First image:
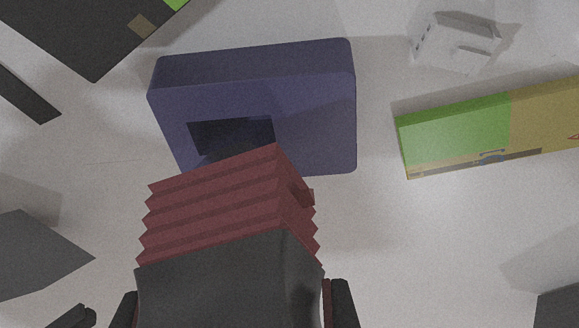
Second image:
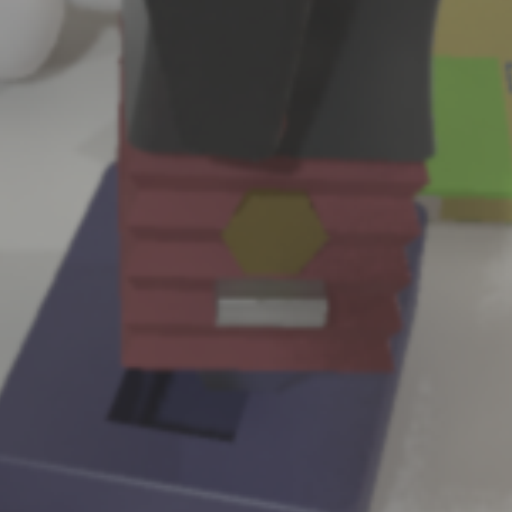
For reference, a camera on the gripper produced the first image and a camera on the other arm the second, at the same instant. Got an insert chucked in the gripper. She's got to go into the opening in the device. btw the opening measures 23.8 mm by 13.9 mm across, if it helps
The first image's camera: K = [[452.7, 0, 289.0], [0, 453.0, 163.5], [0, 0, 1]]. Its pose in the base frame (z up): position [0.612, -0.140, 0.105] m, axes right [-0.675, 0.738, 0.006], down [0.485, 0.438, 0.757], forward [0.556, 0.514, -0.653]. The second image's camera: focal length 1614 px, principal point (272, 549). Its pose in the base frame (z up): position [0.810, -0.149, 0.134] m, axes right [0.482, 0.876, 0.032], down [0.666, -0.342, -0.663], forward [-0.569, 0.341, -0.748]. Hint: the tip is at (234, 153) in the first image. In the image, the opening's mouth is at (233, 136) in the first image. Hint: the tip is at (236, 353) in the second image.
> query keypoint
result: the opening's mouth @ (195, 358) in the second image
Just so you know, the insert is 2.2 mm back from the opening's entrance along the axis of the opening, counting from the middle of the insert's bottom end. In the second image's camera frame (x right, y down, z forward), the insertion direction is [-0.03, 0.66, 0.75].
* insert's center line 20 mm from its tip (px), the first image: (233, 211)

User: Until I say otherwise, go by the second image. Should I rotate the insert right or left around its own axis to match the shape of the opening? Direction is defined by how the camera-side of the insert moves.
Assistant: left

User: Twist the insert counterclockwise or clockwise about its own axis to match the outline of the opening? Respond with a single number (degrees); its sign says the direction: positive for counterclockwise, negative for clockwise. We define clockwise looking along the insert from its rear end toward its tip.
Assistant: -16

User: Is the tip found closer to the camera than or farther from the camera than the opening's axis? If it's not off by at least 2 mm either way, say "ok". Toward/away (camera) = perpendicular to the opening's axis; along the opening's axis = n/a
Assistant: ok

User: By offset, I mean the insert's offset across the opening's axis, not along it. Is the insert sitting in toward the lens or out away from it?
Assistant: in
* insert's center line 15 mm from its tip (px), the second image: (247, 238)

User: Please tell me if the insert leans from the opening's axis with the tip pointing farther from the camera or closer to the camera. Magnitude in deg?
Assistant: 2 deg closer
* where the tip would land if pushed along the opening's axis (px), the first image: (234, 147)

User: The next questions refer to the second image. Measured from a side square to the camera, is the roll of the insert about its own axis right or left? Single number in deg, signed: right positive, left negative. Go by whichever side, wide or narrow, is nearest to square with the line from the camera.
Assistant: 7

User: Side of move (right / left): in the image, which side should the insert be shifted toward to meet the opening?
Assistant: Left
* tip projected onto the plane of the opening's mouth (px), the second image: (236, 368)

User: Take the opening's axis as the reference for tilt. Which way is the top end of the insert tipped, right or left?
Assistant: It's tipped right.

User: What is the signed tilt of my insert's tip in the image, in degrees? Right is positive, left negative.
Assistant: -3°
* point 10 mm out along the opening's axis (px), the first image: (230, 162)
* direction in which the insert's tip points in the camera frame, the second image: [-0.09, 0.69, 0.72]
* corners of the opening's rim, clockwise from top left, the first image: (185, 122), (270, 114), (277, 149), (199, 155)
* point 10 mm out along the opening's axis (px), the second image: (195, 287)

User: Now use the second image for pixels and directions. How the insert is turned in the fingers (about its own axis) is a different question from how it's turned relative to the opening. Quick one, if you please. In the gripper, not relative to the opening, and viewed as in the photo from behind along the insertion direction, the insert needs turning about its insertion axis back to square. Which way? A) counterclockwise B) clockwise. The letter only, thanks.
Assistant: B

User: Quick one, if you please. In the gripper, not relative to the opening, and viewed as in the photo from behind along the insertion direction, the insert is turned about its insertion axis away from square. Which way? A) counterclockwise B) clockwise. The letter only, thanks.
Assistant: A
